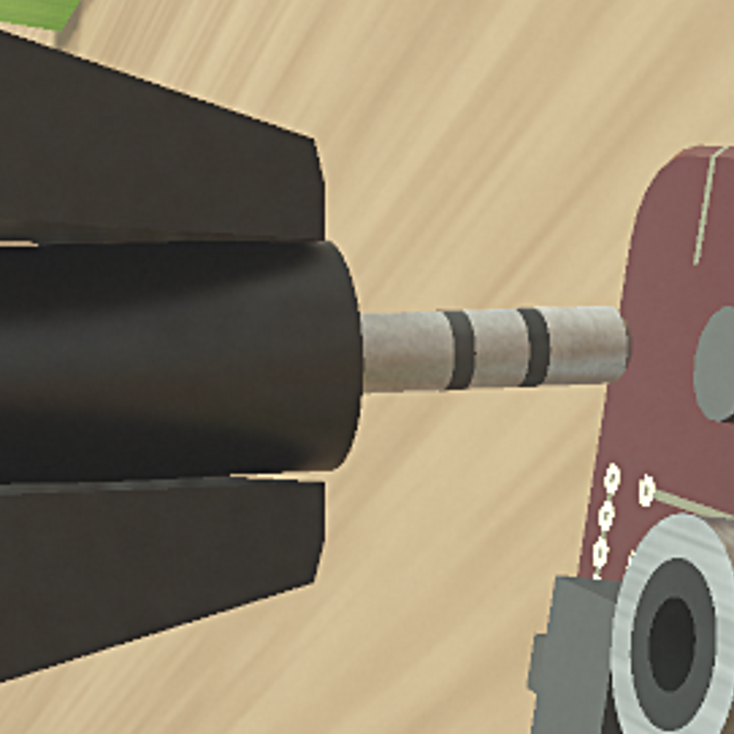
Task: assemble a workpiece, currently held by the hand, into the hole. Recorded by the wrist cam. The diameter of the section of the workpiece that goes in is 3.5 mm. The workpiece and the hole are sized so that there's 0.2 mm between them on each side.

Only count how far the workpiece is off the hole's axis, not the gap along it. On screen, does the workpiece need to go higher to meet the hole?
No
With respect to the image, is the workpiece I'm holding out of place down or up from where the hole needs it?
up
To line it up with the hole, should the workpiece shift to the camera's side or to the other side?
the camera's side
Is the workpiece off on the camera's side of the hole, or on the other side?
the other side
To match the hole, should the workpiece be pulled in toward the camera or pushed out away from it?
Pulled in
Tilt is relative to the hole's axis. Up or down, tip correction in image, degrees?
Down 9°
